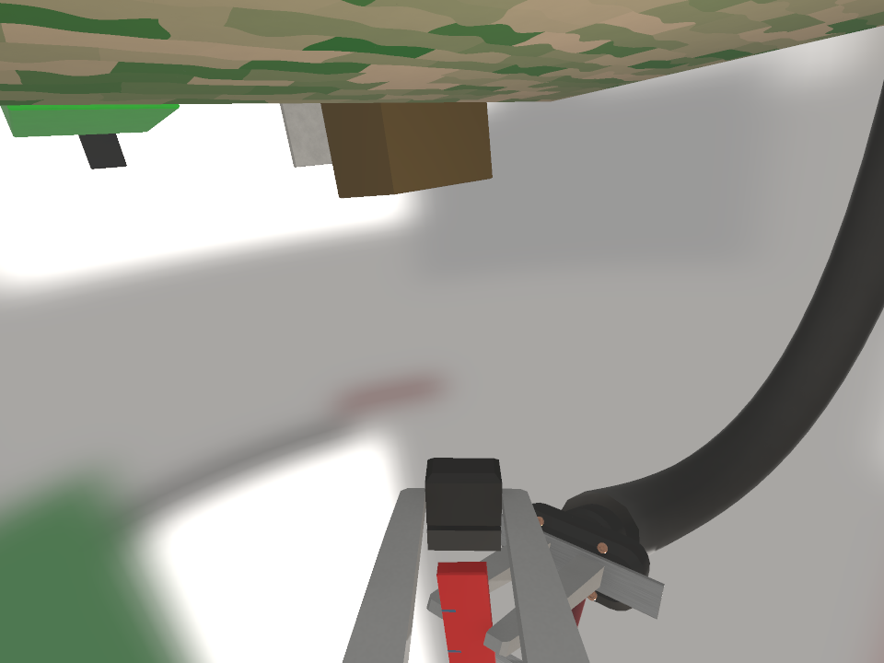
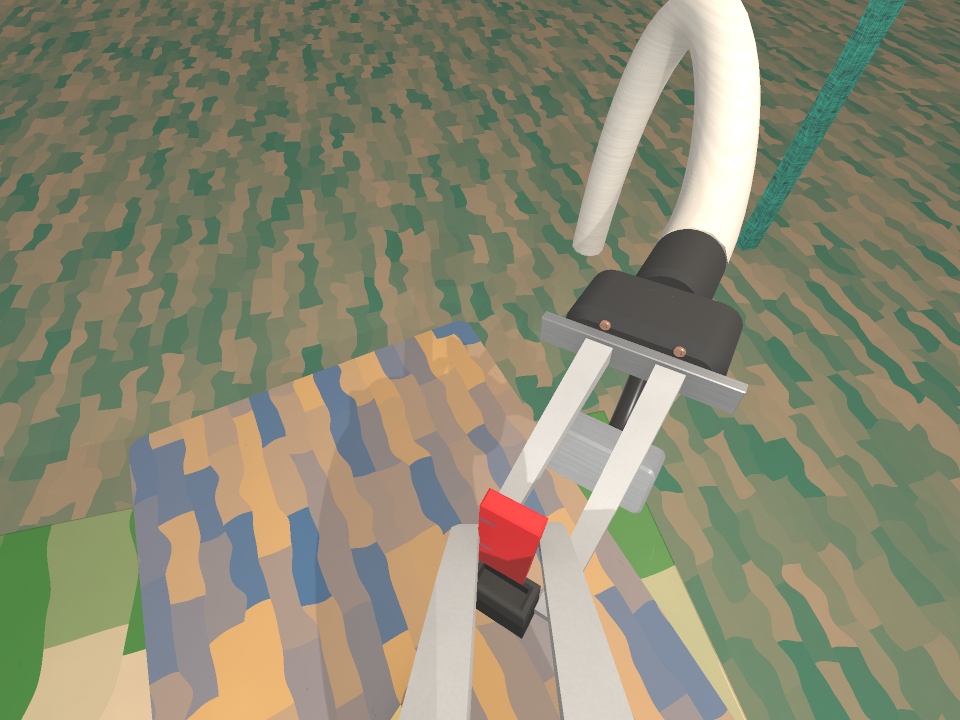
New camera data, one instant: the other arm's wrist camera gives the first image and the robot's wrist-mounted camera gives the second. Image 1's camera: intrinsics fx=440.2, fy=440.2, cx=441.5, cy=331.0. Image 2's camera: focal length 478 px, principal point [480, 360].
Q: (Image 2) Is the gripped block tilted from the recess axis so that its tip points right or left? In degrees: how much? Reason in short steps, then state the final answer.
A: Tip at [502, 564]
30 mm back along its center line: [511, 525]
If it were straight, that would be at [501, 518]
The difference has a component of 9.1 px right
At about 4.44 px/mm, that's 9.1 / 4.44 = 2.0 mm
Its tail end leans asin(2.0 / 30) = 4° that way, so its tip points left
Answer: 4° left
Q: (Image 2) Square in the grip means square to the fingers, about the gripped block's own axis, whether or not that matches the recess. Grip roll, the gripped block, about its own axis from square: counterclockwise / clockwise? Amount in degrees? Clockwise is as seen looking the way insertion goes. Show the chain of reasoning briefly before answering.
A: Across its tip, its midline runs from [481, 552] to [524, 576]
Square in the fingers, that would run from [478, 564] to [526, 564]
So it's rolled about 28° clockwise
Answer: 28° clockwise
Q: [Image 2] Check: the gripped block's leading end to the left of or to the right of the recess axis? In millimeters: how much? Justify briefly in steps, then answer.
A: Tip at [502, 564], recess at [501, 583]
Gap along the axis ≈ 8.6 mm
Pushed straight in, it lands at [502, 574]
Its miss has a component of 1.5 px right
Scale that way ≈ 3.51 px/mm
Offset = 1.5 / 3.51 = 0.4 mm
Answer: 0.4 mm right
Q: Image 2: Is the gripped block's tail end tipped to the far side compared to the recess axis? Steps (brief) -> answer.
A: Tip at [502, 564]
30 mm back along its center line: [511, 525]
If it were straight, that would be at [501, 518]
The difference has a component of 6.5 px to the near side
At about 4.3 px/mm, that's 6.5 / 4.3 = 1.5 mm
Its tail end leans asin(1.5 / 30) = 3° that way, so its tip points to the far side
Answer: no
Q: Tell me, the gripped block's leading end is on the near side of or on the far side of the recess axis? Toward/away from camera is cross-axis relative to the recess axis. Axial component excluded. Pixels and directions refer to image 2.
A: far side
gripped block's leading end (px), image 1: [461, 567]
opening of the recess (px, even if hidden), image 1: [463, 537]
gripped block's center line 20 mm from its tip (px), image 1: [467, 618]
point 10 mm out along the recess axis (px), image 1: [464, 565]
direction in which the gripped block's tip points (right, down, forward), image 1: [-0.11, -0.94, -0.32]
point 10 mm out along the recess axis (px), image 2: [501, 571]
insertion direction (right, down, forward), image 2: [0.04, 0.67, 0.74]
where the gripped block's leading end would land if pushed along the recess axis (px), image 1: [461, 543]
